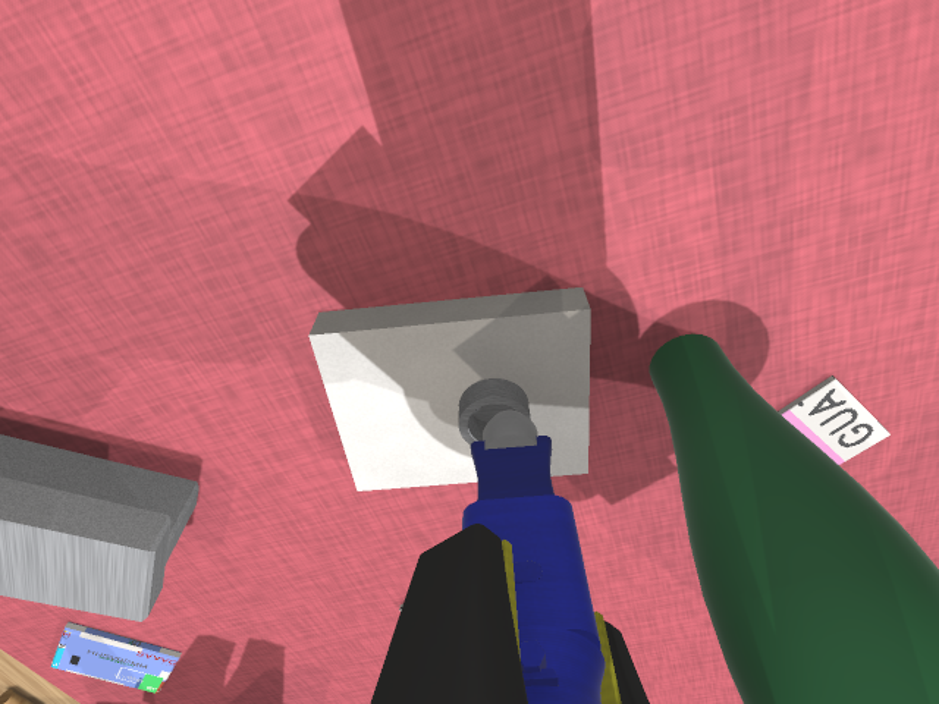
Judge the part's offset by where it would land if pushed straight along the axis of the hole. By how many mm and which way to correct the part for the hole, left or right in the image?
3.6 mm left
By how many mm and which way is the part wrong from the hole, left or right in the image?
3.6 mm right
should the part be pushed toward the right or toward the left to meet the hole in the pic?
toward the left
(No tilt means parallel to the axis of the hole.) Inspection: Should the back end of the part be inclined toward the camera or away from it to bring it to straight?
The back end should be inclined 3° away from the camera.
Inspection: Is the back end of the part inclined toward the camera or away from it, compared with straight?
The back end is inclined 3° toward the camera.
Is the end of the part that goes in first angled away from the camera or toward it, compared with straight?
away
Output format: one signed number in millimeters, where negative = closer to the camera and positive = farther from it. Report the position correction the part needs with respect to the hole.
2.5
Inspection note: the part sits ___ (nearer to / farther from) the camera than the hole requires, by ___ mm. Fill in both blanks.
Nearer to, 2.5 mm
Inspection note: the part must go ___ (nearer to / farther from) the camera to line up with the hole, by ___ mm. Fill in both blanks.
Farther from, 2.5 mm
